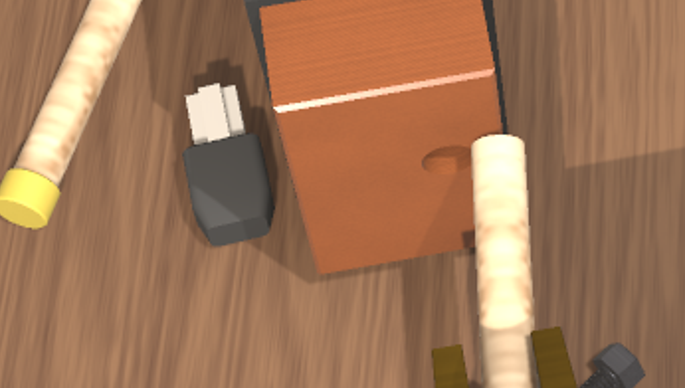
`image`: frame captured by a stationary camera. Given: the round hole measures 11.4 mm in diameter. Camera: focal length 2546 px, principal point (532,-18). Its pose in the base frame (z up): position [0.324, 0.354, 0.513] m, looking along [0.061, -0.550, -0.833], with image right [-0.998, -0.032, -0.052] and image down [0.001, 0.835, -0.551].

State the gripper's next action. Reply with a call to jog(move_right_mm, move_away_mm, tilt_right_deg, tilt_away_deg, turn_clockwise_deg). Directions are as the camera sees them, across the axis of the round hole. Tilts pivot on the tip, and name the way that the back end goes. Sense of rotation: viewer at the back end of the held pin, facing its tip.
jog(-10.4, 4.1, 7, -5, 0)
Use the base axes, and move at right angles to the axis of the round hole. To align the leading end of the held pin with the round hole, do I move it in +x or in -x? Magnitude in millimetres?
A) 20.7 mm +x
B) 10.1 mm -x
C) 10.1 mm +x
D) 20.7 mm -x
C
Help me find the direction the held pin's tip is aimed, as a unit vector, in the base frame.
[0.08, -0.99, 0.08]
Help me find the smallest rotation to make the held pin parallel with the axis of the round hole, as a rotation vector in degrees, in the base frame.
[5, 1, 7]
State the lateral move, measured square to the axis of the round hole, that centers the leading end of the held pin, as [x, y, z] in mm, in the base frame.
[10.1, 2.1, -4.3]
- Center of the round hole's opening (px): (448,159)
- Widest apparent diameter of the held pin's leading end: 53 px
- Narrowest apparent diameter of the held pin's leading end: 23 px
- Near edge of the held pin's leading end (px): (495,135)
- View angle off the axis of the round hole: 60°
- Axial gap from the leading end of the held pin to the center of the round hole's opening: 1.3 mm
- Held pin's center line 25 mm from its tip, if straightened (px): (518,253)
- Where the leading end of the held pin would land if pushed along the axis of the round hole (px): (496,140)
